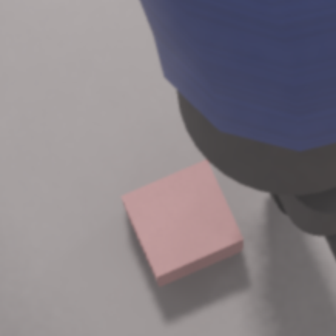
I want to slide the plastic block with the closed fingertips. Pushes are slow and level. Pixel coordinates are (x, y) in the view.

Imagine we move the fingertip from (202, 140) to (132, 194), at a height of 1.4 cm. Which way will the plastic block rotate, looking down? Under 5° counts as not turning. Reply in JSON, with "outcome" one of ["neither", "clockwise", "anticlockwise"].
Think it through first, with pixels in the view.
In the view, it goes mostly left.
The center of mass is at (182, 223).
The push's line passes above the center of mass.
Pushing left, above the center of mass, turns it counterclockwise.
Answer: {"outcome": "anticlockwise"}
